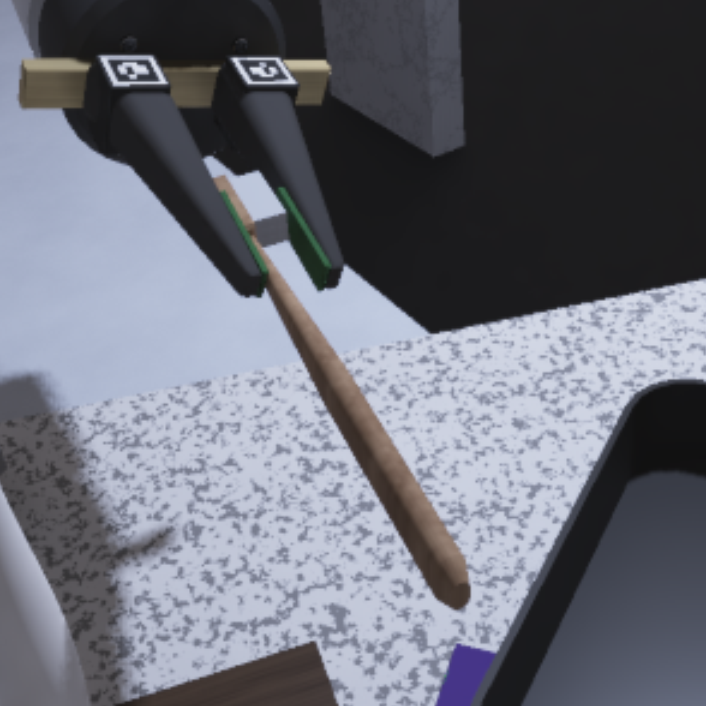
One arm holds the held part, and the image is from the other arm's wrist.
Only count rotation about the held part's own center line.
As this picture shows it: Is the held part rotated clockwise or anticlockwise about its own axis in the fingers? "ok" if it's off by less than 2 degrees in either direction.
anticlockwise
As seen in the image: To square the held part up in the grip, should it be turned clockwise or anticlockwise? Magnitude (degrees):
16 degrees clockwise
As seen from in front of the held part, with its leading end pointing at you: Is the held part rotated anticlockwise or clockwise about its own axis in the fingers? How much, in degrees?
16 degrees anticlockwise
